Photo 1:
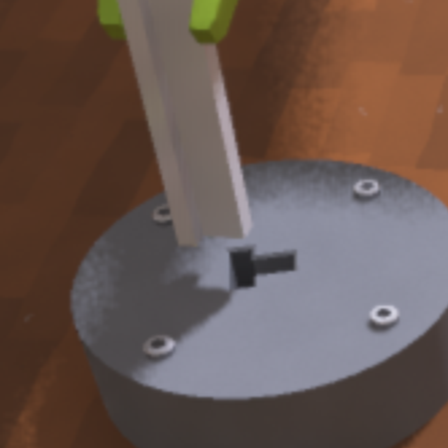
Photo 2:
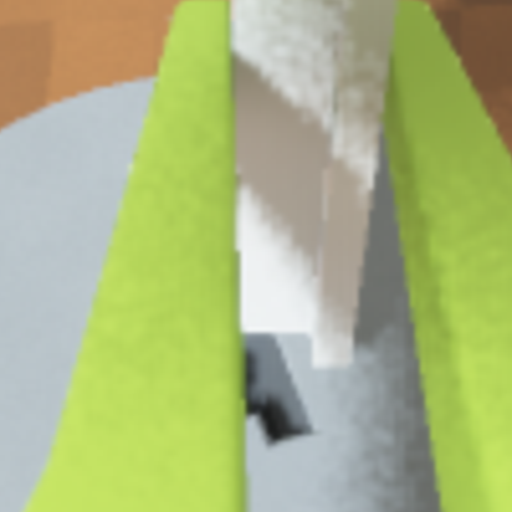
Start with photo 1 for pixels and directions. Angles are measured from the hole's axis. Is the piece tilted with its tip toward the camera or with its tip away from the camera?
It's tilted 2° with its tip toward the camera.
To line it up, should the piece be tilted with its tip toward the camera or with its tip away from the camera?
Tilt it 2° with its tip away from the camera.
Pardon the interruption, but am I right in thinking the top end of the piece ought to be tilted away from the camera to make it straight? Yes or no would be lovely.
No
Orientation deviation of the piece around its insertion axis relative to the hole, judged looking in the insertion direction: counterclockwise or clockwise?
clockwise
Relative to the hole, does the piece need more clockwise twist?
No.
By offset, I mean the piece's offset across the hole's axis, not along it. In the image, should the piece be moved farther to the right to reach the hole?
Yes
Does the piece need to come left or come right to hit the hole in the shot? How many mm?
Right, 6 mm
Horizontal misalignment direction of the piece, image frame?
left
